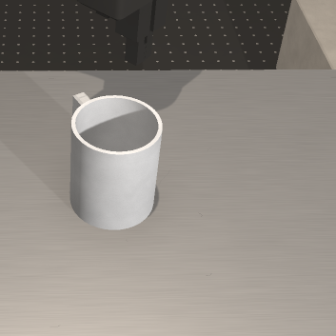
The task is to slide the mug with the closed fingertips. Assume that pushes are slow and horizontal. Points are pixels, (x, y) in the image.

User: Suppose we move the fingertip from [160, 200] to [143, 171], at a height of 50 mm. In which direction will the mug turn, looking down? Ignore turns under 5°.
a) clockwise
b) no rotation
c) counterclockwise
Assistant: c
